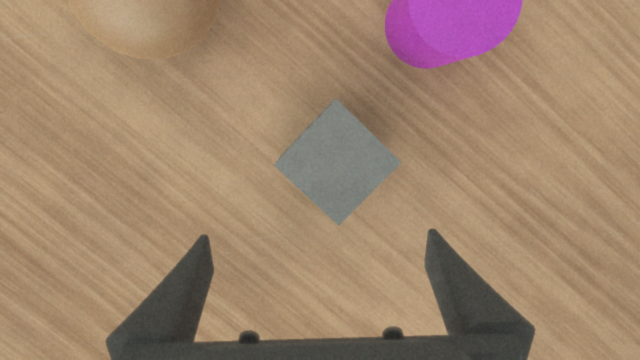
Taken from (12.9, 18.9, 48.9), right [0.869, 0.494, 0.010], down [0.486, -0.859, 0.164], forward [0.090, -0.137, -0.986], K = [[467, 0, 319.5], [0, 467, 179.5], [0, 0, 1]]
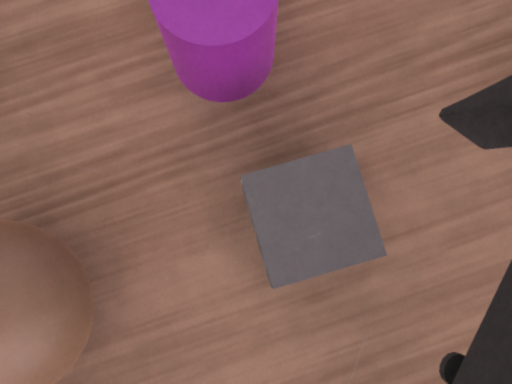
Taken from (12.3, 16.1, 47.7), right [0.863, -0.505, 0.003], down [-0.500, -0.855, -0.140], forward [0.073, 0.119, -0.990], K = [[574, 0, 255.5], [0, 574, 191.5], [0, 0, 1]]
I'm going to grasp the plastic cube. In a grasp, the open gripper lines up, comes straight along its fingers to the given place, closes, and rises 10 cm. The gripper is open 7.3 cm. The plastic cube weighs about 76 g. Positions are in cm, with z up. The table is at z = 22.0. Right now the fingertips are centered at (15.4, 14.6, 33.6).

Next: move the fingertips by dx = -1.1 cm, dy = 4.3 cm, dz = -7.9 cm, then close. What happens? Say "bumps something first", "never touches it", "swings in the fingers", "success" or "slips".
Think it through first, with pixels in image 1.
Open fingertips: (267, 118) and (415, 114)
Their height above the table: 3.6 cm
Way in: clear.
The fingers overlap it by 1.1 cm from their tips.
They meet a corner or a slope.
That's too steep for friction to hold.
Answer: slips
